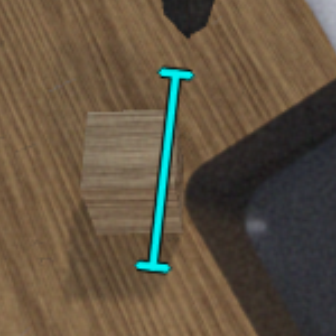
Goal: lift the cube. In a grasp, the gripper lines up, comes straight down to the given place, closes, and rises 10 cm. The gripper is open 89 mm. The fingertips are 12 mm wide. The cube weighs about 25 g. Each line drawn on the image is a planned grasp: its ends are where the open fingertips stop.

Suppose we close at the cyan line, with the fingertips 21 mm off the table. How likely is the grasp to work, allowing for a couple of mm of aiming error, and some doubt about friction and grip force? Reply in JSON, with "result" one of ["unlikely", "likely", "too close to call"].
{"result": "likely"}
